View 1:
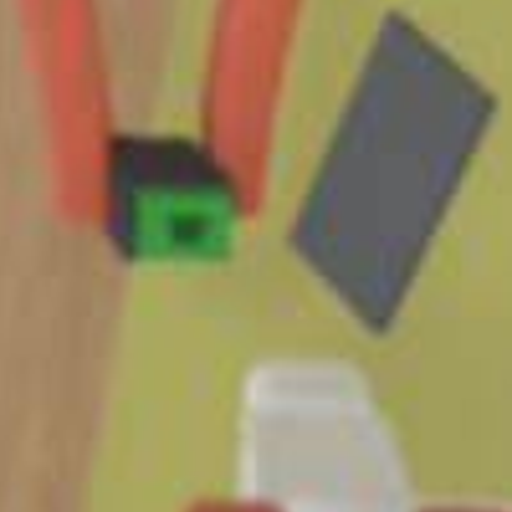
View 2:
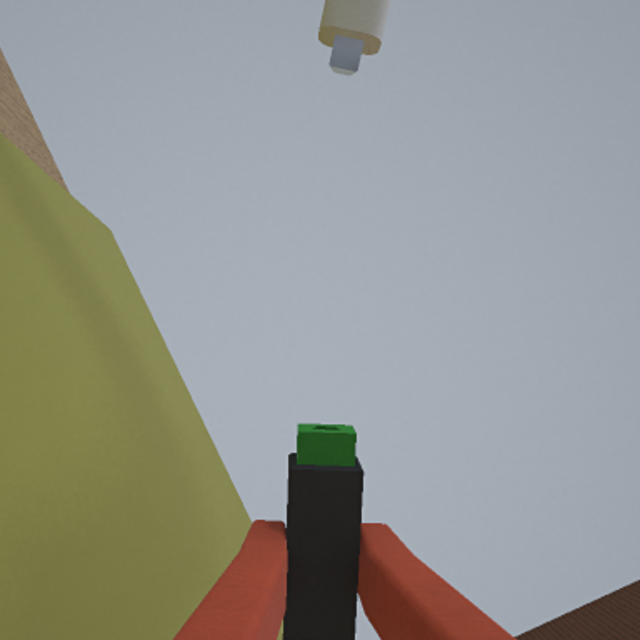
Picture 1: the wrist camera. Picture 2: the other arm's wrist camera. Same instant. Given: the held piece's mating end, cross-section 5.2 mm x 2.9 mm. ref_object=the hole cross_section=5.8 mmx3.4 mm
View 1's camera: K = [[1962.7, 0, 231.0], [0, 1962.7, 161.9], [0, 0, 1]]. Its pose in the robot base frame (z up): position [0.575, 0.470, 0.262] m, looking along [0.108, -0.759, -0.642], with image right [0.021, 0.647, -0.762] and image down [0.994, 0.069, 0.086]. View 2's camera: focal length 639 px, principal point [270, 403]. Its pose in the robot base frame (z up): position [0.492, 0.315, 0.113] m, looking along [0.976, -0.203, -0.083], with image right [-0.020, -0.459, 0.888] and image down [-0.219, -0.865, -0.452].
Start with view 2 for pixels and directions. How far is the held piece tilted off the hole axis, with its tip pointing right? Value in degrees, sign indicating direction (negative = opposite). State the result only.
-11
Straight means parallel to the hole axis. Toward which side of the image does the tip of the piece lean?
Left
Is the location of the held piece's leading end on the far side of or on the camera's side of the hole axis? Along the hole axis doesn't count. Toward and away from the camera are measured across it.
Far side
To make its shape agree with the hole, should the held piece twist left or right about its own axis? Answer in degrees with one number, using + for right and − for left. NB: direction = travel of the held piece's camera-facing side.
0
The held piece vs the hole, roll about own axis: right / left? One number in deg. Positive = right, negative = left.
0
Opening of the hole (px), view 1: [187, 229]
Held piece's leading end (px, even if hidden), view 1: [303, 395]
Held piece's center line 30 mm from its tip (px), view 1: [323, 498]
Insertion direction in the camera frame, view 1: [-0.20, -0.17, 0.97]
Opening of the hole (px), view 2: [326, 428]
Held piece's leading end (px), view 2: [342, 71]
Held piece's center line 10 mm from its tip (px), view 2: [355, 11]
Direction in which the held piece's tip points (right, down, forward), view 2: [-0.21, 0.96, 0.17]
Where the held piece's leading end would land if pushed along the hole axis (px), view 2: [327, 425]
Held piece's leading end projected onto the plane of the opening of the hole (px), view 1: [184, 250]
